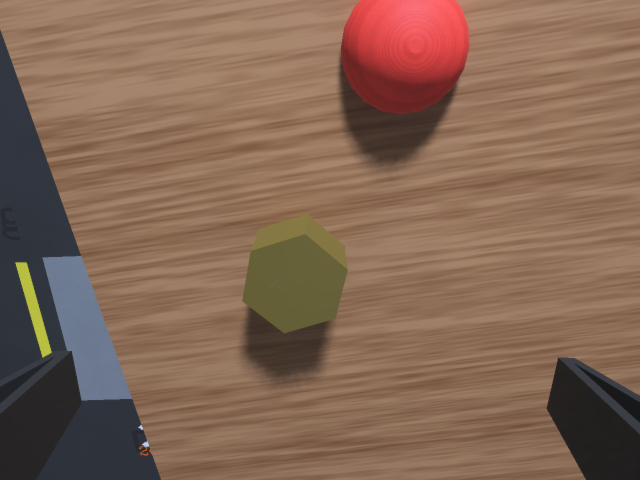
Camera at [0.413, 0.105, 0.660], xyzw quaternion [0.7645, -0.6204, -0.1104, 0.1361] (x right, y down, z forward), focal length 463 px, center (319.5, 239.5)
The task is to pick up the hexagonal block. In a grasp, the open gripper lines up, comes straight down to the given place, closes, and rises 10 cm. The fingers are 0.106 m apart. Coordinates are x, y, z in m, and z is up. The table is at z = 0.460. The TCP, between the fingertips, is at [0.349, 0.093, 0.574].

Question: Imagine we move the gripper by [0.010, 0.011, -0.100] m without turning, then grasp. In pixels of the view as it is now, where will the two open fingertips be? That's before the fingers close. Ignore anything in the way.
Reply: [169, 203] and [423, 207]

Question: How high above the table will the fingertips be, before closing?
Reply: 0.014 m

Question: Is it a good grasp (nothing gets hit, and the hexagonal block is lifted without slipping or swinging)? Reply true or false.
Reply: false
